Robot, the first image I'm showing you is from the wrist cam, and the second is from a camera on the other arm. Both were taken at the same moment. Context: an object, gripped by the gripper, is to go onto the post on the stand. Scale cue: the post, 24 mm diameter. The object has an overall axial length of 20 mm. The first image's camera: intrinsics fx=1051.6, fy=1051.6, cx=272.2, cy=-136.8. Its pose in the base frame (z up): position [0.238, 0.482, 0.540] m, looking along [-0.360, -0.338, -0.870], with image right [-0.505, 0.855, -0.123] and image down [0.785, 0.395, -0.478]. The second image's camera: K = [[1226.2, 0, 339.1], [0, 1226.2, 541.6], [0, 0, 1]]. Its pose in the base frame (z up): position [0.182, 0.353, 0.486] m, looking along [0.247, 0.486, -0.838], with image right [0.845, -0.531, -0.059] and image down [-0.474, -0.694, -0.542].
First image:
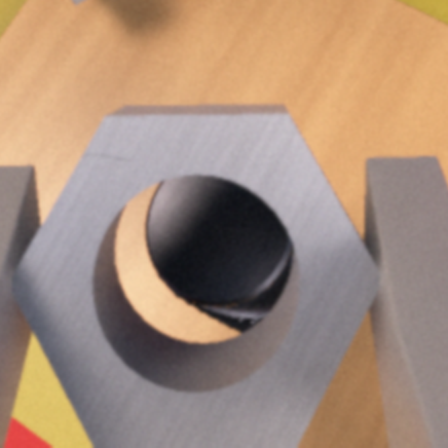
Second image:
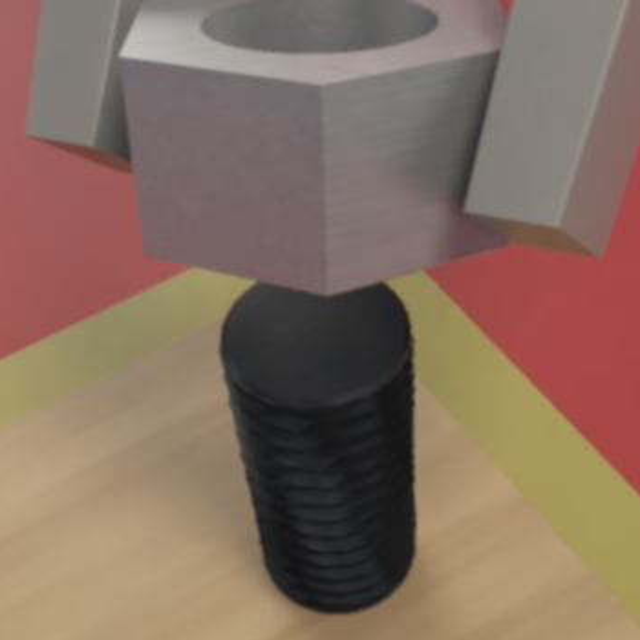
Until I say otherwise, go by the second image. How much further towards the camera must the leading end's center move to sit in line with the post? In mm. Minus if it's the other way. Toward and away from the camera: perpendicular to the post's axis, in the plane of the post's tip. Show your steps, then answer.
The second image: leading end at (324, 213), post at (315, 329)
The first image: leading end at (204, 247), post at (218, 224)
Let g be the gap along the axis, d the offset away from the second image's camera, and s the offset to the right in the second image
s ≈ 2.5 mm
In the second image it looks 12.7 mm out along the axis: 0.68 g + 0.73 d - 0.01 s = 12.7
In the first image it looks -0.9 mm out along the axis: 0.24 g - 0.95 d + 0.22 s = -0.9
Solving: g = 13.4 mm, d = 4.9 mm
=> 4.9
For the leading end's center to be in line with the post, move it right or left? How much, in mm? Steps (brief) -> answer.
Leading end at (324, 213), post at (315, 329)
Gap along the axis ≈ 13.4 mm
Pushed straight on, it lands at (332, 297)
Its miss has a component of 20.4 px right
Scale that way ≈ 8.29 px/mm
Offset = 20.4 / 8.29 = 2.5 mm
=> left, 2.5 mm
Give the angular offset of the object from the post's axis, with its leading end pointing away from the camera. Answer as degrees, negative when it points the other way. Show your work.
If it were straight, the object would be seen about 48° from end-on
It's seen about 69° from end-on
Its back end leans 69 - 48 = 21° farther from the camera, so its leading end points closer to the camera
=> -21
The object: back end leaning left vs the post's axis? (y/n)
no
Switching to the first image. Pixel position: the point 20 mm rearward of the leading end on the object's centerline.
(196, 281)
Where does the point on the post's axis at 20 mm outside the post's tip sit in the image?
(193, 197)
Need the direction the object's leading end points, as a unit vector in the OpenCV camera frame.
[-0.01, 0.16, 0.99]
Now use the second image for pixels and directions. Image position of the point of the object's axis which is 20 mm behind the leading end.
(319, 25)
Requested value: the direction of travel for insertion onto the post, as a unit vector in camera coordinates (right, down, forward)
[0.06, 0.54, 0.84]
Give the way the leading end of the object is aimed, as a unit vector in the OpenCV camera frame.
[0.02, 0.80, 0.59]
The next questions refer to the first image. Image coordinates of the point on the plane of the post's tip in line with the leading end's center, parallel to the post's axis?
(221, 262)
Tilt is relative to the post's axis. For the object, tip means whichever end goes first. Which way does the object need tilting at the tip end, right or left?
Right
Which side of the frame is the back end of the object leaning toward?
Right
